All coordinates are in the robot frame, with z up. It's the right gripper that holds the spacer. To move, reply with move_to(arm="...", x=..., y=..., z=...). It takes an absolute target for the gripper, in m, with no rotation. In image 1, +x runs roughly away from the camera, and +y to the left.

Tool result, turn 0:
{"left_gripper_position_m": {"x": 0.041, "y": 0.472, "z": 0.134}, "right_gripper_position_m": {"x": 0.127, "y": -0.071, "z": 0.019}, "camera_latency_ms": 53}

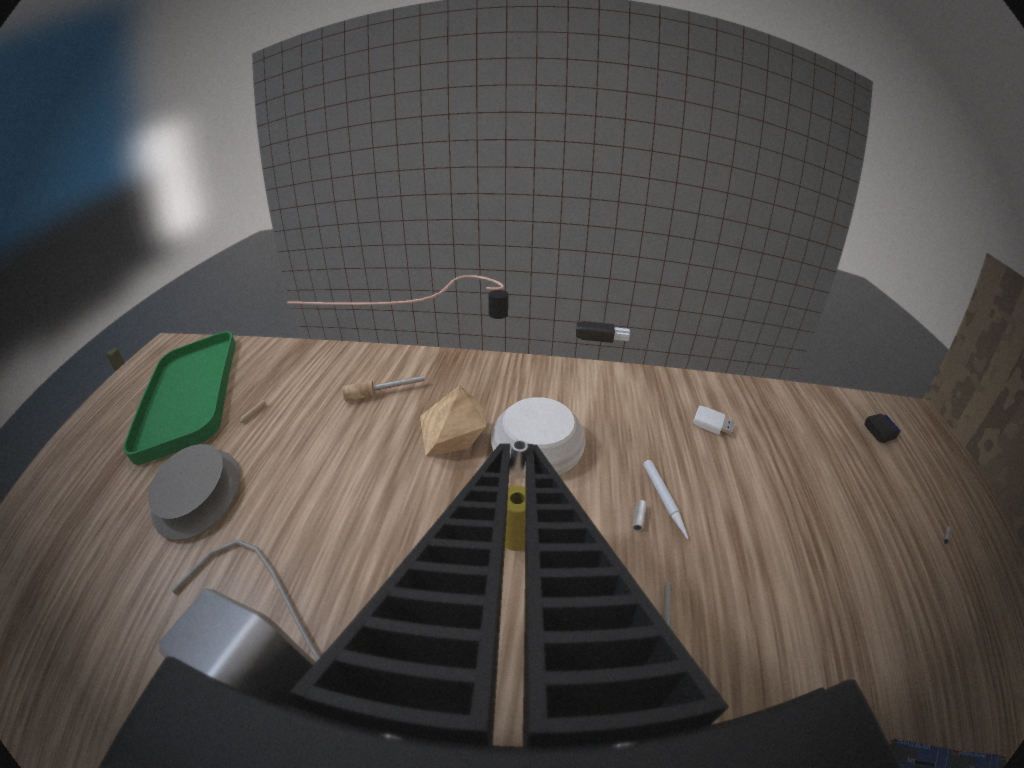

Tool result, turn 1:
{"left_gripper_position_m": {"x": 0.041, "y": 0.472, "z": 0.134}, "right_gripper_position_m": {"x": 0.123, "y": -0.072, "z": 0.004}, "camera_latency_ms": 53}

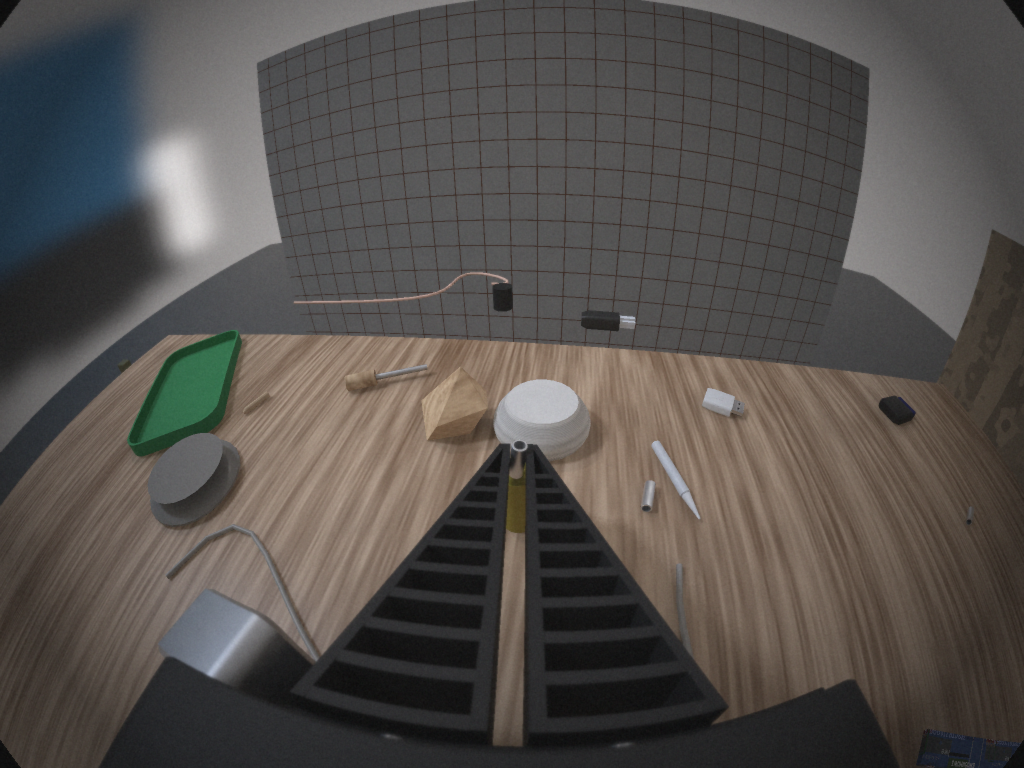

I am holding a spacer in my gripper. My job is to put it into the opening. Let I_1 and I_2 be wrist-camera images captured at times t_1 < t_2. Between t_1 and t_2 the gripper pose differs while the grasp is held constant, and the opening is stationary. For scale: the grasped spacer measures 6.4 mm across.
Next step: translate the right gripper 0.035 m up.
move_to(arm="right", x=0.123, y=-0.072, z=0.039)
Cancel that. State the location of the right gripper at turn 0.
{"x": 0.127, "y": -0.071, "z": 0.019}
